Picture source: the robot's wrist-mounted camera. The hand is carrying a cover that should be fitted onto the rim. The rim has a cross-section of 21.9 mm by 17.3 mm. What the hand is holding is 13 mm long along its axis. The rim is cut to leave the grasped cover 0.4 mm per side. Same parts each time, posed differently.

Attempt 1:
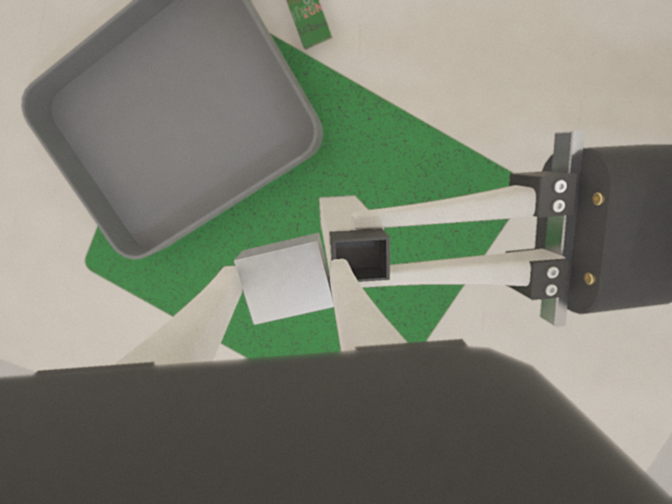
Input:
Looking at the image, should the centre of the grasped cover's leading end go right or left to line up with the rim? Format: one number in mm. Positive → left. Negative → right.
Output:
-27
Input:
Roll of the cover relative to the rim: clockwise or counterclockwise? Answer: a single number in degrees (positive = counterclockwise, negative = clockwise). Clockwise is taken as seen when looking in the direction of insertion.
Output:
11
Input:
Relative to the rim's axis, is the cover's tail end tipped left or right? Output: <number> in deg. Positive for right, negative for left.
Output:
-4
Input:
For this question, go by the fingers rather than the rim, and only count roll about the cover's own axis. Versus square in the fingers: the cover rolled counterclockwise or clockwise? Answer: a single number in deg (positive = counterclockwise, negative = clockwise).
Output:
11
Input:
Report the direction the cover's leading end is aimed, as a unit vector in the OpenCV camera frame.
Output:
[0.01, -0.25, 0.97]

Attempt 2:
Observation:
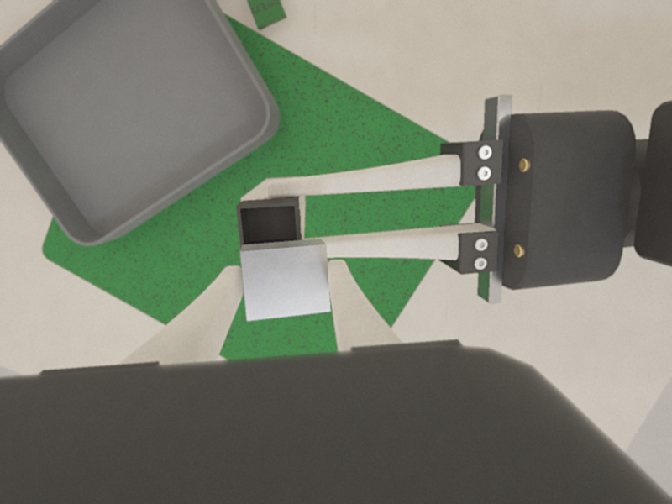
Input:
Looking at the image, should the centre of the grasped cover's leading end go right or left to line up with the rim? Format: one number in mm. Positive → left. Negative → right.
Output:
5
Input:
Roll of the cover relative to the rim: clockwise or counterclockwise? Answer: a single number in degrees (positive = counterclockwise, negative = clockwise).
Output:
0
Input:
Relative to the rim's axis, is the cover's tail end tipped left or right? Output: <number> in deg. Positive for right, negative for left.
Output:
7
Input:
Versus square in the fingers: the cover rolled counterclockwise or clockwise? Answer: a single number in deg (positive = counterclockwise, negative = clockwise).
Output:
0
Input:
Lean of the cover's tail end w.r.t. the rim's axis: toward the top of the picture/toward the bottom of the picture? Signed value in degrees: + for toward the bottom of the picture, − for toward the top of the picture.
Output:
-3
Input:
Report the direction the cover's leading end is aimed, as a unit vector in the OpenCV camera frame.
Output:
[-0.18, -0.18, 0.97]

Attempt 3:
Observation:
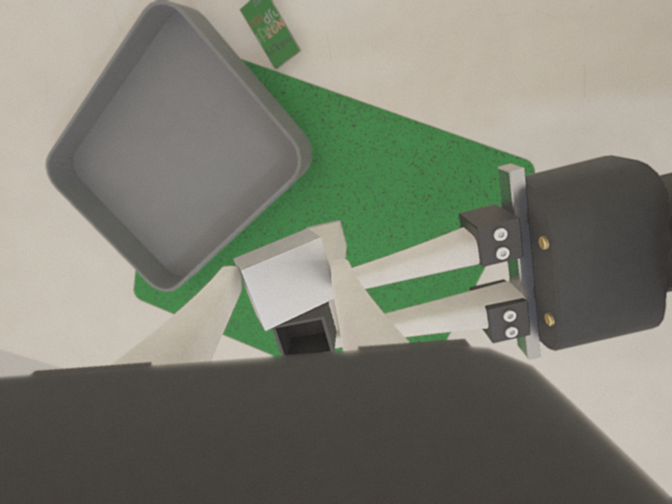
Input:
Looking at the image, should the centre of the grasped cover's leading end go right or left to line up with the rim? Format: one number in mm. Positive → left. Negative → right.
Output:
-15
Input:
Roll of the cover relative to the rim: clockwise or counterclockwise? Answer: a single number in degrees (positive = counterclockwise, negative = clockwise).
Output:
2
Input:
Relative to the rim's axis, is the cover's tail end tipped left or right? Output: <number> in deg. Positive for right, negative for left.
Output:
24
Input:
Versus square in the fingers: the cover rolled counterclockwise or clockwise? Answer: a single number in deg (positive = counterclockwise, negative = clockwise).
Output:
14
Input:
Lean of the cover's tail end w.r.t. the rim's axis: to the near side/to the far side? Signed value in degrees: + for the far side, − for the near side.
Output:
-12
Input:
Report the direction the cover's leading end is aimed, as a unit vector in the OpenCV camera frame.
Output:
[-0.40, -0.28, 0.87]

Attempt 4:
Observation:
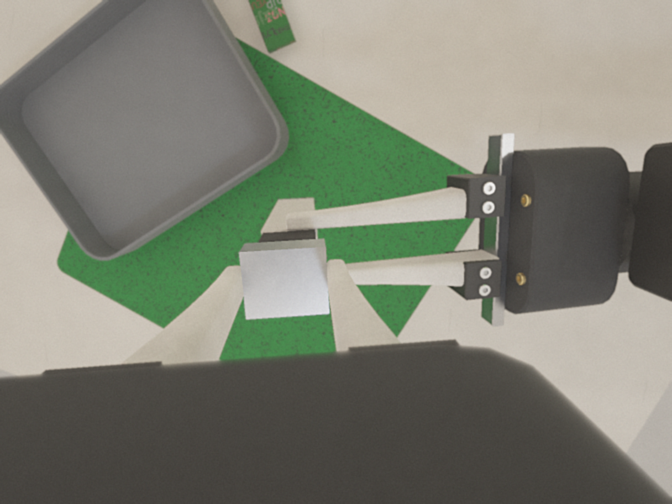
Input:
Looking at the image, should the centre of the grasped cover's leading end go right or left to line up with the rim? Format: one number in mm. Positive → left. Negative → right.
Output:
0
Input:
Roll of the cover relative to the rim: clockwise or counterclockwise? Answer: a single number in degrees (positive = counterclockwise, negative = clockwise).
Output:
0
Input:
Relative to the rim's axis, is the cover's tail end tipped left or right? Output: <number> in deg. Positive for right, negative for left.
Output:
0
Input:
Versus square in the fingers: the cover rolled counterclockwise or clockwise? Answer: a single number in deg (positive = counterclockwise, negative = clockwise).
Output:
0
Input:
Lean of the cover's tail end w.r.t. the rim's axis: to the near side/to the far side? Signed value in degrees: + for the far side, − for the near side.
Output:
0
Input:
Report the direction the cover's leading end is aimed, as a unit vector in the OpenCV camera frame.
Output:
[-0.07, -0.24, 0.97]

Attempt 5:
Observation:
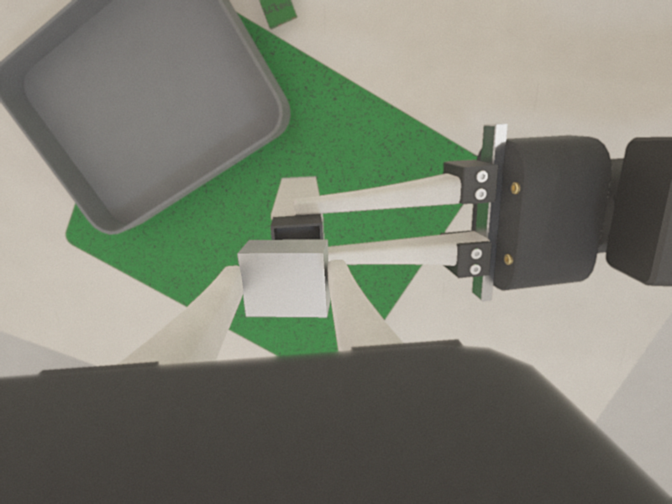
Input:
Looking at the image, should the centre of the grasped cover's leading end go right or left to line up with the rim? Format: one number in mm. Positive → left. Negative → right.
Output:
-2
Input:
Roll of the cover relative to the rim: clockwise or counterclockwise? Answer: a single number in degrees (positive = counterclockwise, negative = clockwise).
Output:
0
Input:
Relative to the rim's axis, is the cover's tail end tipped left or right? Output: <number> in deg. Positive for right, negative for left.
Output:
-9
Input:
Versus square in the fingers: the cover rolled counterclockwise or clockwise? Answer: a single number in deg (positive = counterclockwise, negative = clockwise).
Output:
0
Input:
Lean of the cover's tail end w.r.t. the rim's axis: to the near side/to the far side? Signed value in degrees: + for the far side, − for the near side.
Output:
3
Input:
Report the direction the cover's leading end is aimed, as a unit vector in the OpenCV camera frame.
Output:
[0.09, -0.36, 0.93]

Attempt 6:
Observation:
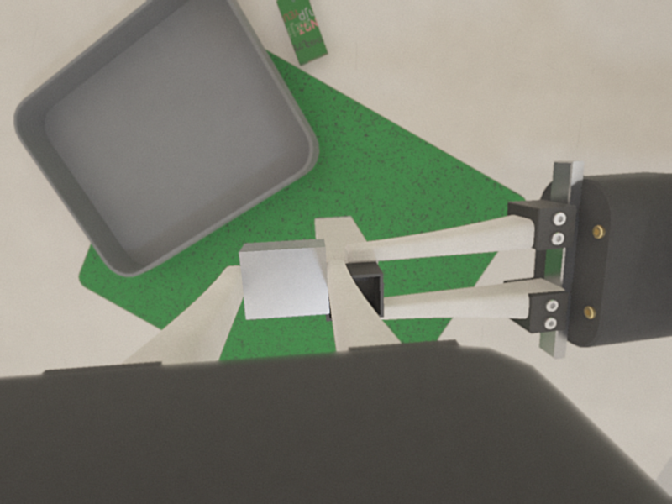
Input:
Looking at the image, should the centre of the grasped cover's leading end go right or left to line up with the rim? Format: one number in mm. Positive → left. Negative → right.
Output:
-23
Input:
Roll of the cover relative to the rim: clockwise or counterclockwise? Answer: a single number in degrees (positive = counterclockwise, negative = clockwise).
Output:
0
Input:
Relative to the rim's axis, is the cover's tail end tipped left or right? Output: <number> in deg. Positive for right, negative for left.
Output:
0
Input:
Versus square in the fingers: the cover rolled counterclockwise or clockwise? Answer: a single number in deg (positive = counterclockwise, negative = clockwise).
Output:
0
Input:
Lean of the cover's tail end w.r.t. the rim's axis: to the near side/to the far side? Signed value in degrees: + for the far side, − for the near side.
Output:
0
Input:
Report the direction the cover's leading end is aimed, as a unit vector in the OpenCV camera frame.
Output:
[-0.07, -0.24, 0.97]
